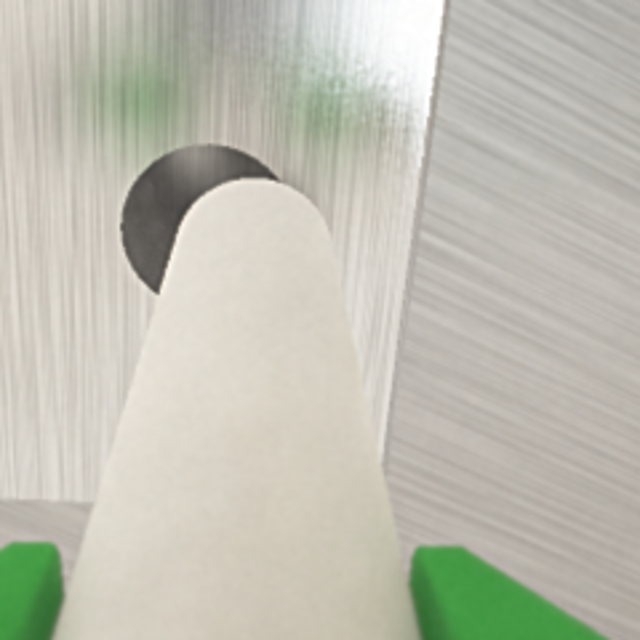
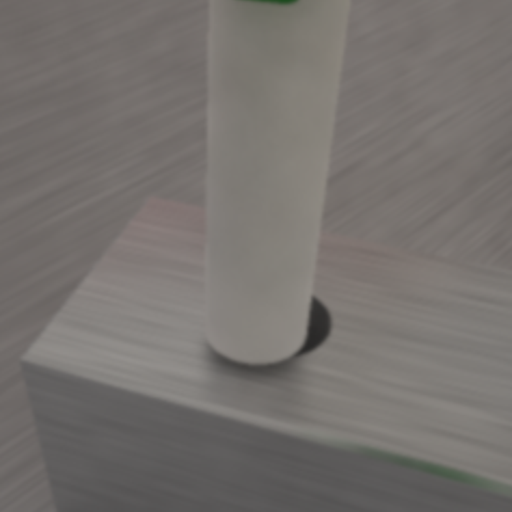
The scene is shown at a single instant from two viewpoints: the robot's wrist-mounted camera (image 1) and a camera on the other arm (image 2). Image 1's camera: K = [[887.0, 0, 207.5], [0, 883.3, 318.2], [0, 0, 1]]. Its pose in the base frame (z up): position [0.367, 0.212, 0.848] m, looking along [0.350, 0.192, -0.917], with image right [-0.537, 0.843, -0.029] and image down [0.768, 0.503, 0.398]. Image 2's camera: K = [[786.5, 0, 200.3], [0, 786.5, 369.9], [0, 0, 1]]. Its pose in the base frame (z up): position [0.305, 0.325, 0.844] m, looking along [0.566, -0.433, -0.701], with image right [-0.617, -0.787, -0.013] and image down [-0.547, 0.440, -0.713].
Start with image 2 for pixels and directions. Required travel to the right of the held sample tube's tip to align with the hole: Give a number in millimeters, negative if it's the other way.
4.5

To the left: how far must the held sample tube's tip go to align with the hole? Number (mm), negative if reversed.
-4.5

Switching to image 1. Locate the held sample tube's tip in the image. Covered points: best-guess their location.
[253, 253]

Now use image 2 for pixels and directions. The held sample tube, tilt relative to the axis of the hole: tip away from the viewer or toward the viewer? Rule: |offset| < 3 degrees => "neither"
neither

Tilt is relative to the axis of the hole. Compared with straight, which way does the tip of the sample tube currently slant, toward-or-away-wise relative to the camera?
Toward the camera

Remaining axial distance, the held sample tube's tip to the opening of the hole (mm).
0.7 mm

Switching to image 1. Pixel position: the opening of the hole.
[207, 230]

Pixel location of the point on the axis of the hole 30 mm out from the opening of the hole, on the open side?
[199, 313]

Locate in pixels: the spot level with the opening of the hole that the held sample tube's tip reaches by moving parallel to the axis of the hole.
[253, 251]

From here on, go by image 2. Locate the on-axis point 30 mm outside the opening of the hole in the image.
[284, 205]

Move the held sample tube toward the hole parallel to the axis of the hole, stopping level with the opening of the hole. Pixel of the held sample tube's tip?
[254, 335]

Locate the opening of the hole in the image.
[276, 320]

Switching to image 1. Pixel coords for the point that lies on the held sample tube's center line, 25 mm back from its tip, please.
[250, 321]

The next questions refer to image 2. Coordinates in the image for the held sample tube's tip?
[255, 333]

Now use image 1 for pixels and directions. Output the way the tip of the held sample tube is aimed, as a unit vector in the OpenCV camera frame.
[0.06, -0.39, 0.92]

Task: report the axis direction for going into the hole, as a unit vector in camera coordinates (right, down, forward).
[0.03, -0.40, 0.92]

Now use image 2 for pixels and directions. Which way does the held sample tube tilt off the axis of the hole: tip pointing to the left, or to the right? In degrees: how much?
1 degree left

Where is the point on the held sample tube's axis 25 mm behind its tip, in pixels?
[262, 236]

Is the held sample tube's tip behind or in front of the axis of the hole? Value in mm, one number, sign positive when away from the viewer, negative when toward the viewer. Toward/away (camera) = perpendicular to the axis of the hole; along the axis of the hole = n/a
-5.6
